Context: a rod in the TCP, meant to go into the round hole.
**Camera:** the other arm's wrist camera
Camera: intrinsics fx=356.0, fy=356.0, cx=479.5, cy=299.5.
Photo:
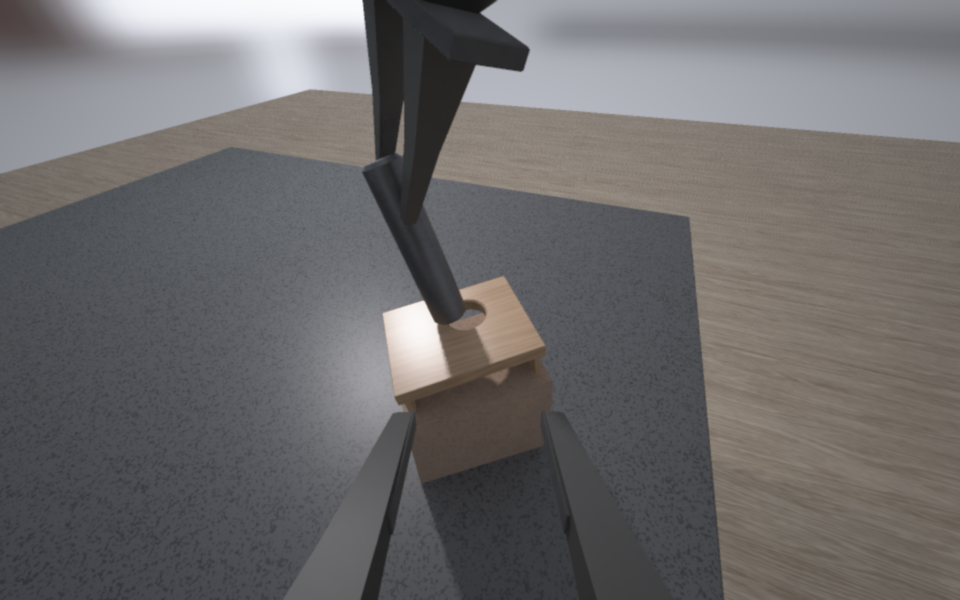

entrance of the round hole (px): [466, 314]
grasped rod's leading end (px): [451, 316]
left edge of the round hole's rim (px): [446, 319]
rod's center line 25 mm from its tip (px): [434, 278]
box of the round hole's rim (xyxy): [446, 300, 485, 329]
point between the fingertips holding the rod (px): [395, 199]
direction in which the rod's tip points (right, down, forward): [0.33, 0.83, 0.46]
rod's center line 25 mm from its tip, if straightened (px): [441, 282]
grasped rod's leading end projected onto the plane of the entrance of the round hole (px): [452, 320]
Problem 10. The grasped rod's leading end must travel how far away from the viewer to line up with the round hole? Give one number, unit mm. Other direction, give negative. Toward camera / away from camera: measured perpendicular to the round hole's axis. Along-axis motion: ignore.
2.4
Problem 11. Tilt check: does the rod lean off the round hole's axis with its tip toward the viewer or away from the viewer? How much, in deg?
toward, 15.4 deg
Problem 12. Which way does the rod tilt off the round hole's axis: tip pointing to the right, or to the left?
right
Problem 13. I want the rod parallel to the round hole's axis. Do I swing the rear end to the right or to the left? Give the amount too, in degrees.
right, 8.2 deg
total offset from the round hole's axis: 8.9 mm
